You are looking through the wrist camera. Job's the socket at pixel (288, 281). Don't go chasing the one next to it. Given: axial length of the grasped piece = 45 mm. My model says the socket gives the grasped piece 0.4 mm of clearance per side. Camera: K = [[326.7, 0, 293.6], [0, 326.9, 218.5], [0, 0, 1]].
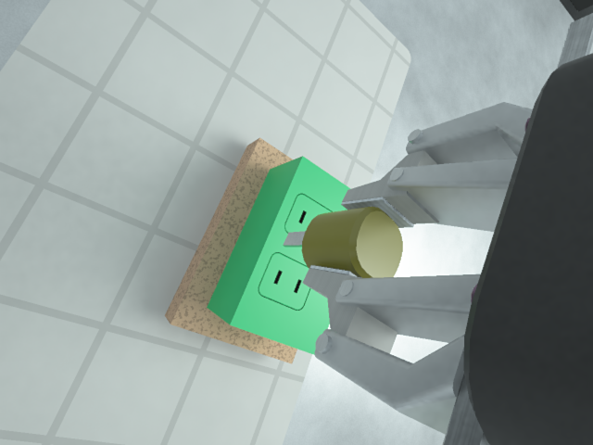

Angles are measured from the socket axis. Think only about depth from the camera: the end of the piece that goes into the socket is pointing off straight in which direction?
Toward the camera

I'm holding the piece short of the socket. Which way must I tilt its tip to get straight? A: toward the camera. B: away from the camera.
B

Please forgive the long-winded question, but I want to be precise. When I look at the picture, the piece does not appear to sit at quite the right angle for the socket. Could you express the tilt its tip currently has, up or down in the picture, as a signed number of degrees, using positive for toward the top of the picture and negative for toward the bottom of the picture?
-4°

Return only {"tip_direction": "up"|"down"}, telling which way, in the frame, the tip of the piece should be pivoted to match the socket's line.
{"tip_direction": "up"}

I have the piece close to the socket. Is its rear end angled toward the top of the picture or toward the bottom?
Top

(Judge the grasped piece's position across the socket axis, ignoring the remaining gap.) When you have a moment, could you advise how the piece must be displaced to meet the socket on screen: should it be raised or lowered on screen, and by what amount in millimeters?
Lowered, 16.4 mm

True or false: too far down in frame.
False

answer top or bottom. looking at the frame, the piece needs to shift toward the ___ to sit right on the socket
bottom

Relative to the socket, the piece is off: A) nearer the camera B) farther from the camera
A

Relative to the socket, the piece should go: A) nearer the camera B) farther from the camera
B

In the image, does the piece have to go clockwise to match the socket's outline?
No.

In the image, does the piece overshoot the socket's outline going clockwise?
Yes.

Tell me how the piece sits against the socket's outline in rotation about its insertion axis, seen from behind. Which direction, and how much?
Clockwise, 6 degrees
